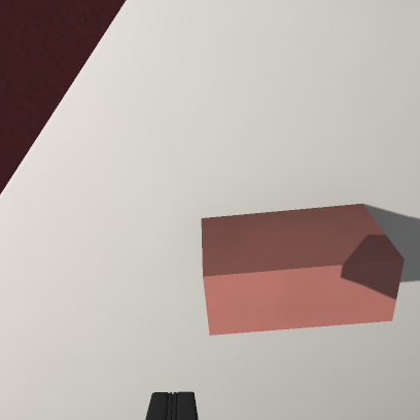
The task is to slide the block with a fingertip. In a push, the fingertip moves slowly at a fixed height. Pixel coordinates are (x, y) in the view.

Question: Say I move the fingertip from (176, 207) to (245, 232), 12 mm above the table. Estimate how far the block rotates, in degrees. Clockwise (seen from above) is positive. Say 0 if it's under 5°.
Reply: -14
